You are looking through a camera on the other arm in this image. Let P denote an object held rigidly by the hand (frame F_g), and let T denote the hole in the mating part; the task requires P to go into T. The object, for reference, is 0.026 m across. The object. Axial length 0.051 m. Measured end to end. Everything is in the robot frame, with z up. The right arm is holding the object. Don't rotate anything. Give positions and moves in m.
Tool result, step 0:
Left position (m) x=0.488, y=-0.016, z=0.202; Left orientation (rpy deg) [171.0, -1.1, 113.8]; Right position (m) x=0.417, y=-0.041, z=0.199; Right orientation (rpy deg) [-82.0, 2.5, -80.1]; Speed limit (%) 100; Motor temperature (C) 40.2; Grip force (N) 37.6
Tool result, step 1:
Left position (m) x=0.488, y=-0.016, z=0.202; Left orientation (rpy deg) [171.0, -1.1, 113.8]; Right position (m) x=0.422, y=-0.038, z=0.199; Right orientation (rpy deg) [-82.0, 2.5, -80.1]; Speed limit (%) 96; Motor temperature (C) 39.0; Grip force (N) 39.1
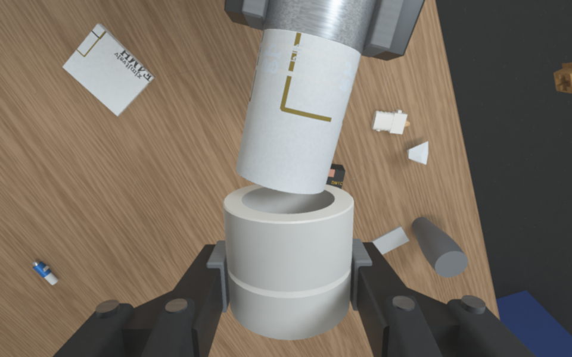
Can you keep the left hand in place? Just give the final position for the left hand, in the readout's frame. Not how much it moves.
x=0.488, y=-0.016, z=0.202
